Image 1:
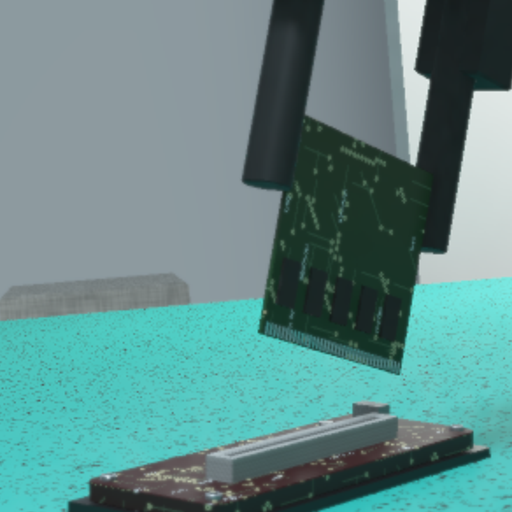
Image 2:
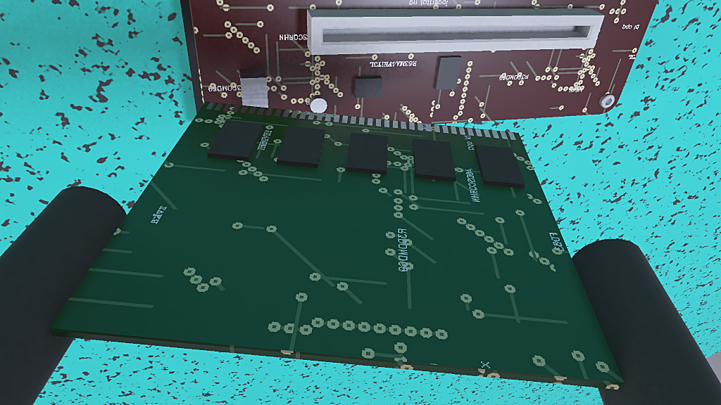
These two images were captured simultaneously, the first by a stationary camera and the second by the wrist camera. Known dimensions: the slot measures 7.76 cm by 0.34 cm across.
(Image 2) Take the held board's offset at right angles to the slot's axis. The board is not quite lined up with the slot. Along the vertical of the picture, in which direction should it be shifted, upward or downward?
Upward

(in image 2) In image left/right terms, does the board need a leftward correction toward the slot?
No

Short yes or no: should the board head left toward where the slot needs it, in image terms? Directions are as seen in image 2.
No

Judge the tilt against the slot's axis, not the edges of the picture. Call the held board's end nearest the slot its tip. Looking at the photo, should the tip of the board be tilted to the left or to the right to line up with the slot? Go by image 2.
To the left.

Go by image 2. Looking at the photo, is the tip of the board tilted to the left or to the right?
To the right.

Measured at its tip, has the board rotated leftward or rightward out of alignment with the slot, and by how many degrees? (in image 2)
Rightward, 17°
